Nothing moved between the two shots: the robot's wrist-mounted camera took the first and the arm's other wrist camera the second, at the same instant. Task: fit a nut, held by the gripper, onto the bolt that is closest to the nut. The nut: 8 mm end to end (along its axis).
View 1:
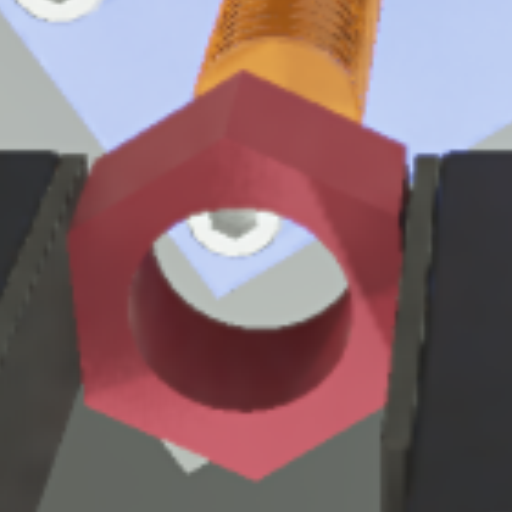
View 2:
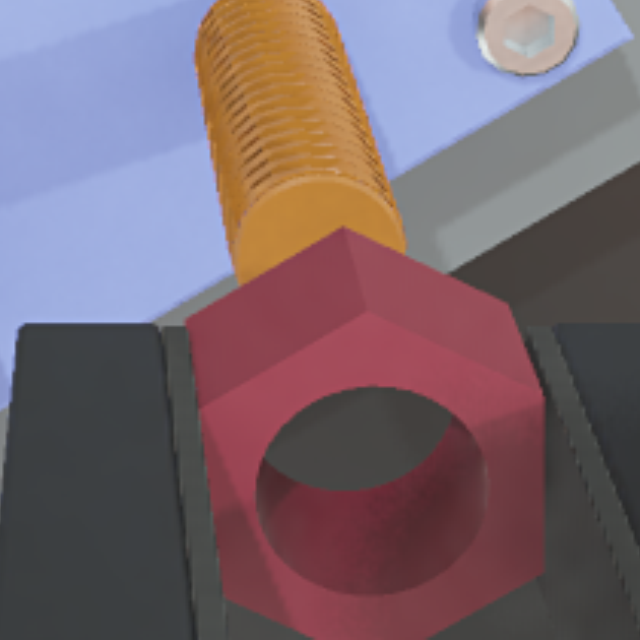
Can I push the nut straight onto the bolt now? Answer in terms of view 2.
Yes. It's lined up and straight, so guide it straight on.
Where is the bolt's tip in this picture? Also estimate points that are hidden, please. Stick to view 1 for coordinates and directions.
(276, 117)
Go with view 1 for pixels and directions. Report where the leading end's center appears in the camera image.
(258, 232)
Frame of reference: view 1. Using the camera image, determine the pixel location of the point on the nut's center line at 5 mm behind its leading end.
(248, 278)
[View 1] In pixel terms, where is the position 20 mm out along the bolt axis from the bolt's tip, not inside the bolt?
(237, 284)
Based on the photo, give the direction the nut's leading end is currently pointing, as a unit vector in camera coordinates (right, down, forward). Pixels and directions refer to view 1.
[0.00, -0.27, 0.96]
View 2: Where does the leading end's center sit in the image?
(347, 393)
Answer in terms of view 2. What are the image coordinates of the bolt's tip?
(319, 256)
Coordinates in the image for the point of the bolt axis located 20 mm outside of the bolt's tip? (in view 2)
(372, 461)
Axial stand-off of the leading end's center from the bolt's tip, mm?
14.1 mm
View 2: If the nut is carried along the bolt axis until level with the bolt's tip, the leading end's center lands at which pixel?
(312, 254)
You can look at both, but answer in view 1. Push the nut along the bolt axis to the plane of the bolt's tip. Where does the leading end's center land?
(283, 118)
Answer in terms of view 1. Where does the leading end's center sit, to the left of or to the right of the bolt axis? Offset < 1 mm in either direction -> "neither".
neither
